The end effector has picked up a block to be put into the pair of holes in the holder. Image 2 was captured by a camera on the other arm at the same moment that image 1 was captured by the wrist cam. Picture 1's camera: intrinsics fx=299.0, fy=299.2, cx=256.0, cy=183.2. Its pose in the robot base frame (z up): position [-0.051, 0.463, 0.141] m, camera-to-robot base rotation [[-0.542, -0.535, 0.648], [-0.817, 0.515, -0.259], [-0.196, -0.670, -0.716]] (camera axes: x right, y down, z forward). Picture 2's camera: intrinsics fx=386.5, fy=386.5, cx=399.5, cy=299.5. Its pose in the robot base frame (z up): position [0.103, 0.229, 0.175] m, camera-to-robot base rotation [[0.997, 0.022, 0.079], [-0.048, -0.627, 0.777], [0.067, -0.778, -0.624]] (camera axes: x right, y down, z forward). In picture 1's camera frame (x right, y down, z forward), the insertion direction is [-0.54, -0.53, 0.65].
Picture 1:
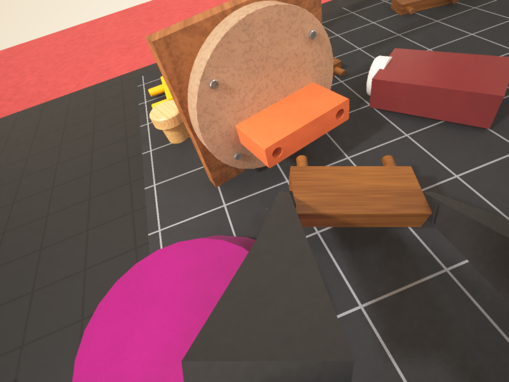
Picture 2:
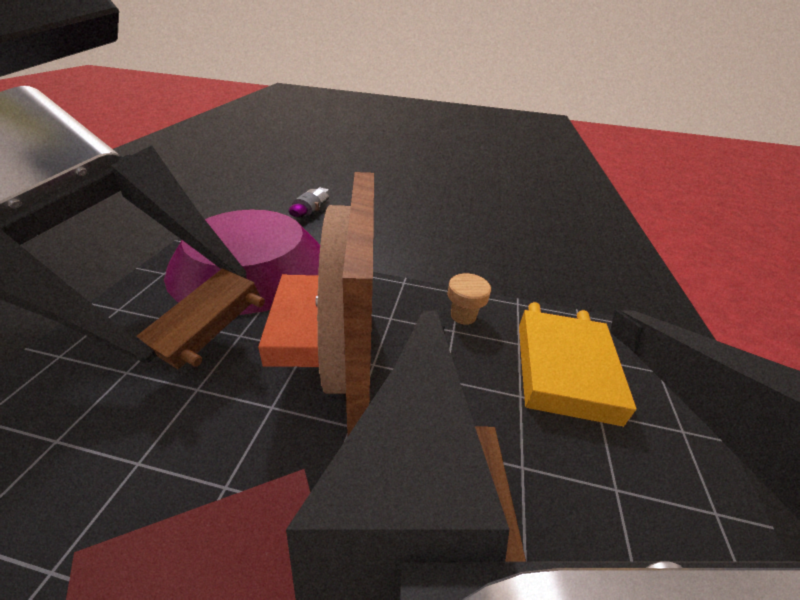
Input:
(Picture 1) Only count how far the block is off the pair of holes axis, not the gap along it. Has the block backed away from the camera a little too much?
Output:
Yes

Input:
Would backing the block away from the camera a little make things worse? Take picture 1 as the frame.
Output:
Yes

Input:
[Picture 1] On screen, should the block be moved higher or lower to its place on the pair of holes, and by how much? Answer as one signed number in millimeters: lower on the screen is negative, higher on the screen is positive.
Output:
+1.3 mm

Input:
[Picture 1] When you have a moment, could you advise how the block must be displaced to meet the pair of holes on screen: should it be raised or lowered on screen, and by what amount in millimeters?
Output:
Raised, 1.3 mm

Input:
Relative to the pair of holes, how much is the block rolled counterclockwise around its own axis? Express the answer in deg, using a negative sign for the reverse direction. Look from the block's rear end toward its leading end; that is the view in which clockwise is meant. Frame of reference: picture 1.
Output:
-10

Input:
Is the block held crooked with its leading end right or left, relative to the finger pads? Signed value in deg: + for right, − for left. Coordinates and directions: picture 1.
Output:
0

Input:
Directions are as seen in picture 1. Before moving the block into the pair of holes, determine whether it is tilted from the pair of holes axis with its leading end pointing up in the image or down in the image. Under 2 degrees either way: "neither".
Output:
up

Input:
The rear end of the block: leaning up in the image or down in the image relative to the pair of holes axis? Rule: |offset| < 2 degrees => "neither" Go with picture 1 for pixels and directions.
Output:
down

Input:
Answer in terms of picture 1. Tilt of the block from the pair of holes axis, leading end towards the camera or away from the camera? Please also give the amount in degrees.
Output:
20 degrees away

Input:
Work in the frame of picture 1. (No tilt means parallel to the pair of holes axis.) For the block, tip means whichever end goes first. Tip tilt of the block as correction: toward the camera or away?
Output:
As correction, the tip should be tilted 20° toward the camera.

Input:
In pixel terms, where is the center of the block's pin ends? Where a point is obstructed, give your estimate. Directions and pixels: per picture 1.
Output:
(344, 158)

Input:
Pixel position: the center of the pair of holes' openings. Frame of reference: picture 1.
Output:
(309, 132)

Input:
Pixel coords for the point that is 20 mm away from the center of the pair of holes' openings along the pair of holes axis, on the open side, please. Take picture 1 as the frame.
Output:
(336, 150)

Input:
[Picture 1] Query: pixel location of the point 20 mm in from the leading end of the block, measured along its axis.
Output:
(351, 188)

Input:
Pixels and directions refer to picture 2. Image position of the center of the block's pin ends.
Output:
(231, 330)

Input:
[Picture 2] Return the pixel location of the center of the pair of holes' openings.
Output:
(273, 316)

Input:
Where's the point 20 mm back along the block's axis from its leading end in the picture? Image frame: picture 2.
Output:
(206, 317)

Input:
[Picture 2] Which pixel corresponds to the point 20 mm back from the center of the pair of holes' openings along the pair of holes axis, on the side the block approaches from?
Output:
(234, 315)

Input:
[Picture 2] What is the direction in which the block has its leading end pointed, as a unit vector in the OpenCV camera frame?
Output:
[0.85, 0.32, -0.41]

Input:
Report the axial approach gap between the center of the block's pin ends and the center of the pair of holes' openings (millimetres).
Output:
21.4

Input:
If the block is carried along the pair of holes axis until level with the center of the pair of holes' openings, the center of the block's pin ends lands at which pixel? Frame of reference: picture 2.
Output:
(273, 331)

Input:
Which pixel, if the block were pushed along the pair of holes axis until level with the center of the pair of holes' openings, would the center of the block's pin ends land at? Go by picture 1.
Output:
(315, 139)
